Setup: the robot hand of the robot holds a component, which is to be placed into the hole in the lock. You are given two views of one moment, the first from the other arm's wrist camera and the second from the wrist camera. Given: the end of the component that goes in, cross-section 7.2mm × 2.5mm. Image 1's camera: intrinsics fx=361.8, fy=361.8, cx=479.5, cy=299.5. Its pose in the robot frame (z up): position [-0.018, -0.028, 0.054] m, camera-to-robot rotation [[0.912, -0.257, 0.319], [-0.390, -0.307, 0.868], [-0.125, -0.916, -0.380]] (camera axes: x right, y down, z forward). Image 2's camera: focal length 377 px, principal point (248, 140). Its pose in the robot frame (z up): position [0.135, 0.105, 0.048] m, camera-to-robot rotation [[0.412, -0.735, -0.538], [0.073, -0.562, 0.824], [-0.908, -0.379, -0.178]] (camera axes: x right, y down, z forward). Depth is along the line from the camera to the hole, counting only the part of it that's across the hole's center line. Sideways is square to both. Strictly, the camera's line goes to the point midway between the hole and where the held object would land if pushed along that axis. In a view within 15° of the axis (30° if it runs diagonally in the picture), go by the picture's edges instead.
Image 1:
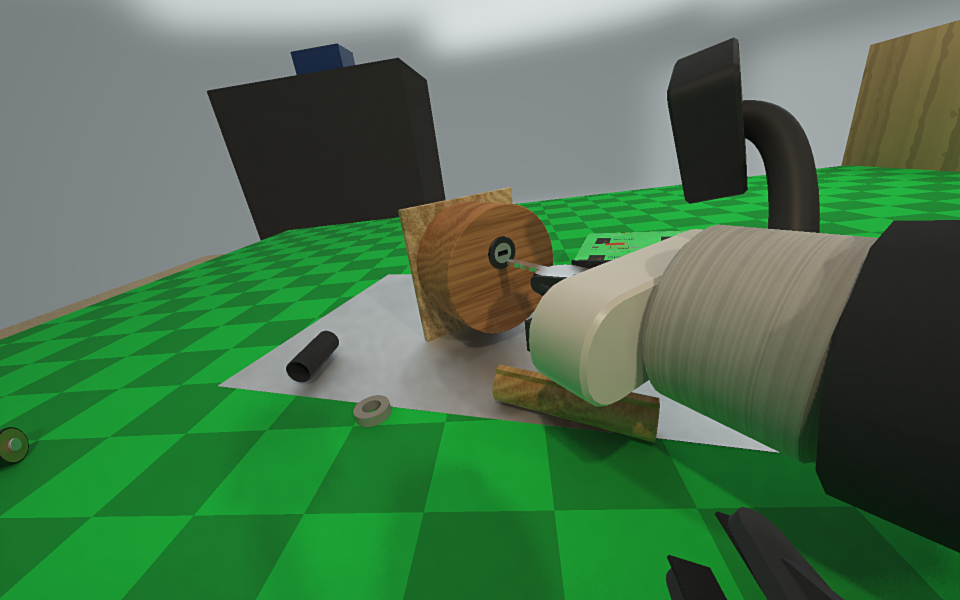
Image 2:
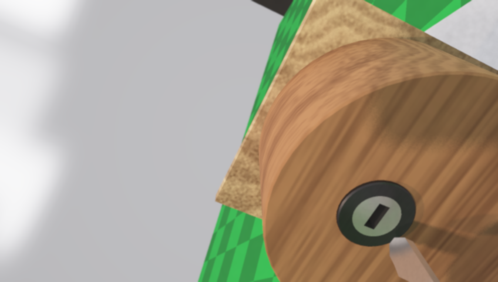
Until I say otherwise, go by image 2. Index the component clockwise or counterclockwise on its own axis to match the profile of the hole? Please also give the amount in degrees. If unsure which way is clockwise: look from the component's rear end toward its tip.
Counterclockwise, 3°

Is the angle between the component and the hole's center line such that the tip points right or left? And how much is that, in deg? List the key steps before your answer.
Tip at (395, 242)
10 mm back along its center line: (411, 269)
If it were straight, that would be at (410, 270)
The difference has a component of 1.5 px right
At about 4.38 px/mm, that's 1.5 / 4.38 = 0.3 mm
Its rear end leans asin(0.3 / 10) = 2° that way, so its tip points left
=> Left, 2°

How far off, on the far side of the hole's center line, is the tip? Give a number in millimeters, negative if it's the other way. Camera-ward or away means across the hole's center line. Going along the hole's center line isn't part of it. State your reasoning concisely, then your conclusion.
Image 2: tip at (395, 242), hole at (376, 216)
Image 1: tip at (508, 261), hole at (502, 252)
Let g be the gap along the axis, d the offset away from image 2's camera, and s the offset to the right in image 2
s ≈ 1.3 mm
In image 2 it looks 7.7 mm out along the axis: 0.64 g + 0.77 d - 0.01 s = 7.7
In image 1 it looks 4.5 mm across the axis (down is positive): 0.99 d + 0.17 s = 4.5
Solving: g = 6.9 mm, d = 4.3 mm
=> 4.3

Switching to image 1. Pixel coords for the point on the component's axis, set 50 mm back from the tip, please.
(568, 276)

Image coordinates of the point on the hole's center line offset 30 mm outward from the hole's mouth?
(533, 260)

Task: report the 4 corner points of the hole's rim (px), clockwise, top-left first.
(497, 252), (507, 249), (508, 253), (498, 256)

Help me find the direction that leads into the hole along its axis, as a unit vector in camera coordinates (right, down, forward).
[-0.55, -0.26, 0.80]

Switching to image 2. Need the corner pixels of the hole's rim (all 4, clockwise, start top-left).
(379, 203), (390, 207), (373, 229), (363, 225)

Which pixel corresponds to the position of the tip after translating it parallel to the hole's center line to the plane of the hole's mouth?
(386, 225)

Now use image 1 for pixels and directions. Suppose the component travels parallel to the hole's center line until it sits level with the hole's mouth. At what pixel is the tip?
(501, 259)

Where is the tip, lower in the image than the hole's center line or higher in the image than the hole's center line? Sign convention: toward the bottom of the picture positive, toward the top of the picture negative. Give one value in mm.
4.5

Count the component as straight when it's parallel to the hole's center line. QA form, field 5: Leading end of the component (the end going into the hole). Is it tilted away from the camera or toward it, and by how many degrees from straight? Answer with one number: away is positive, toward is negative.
-2°

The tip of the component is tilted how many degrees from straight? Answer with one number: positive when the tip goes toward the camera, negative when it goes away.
+2°
